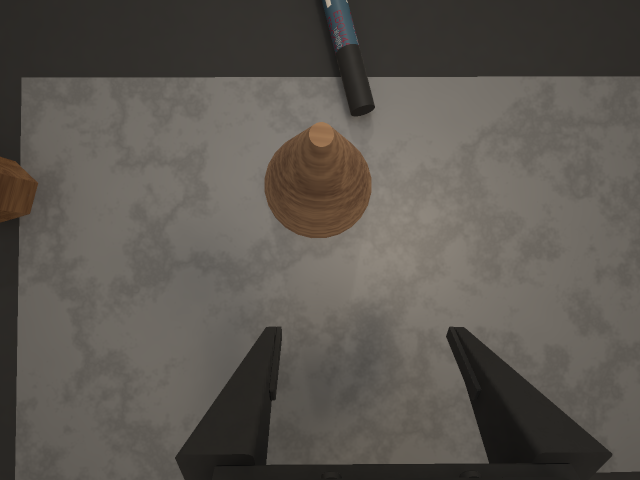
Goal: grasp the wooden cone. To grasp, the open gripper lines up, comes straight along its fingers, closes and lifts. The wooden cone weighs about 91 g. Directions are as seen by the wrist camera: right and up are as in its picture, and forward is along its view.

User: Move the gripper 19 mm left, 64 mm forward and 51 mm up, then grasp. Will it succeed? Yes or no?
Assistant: No
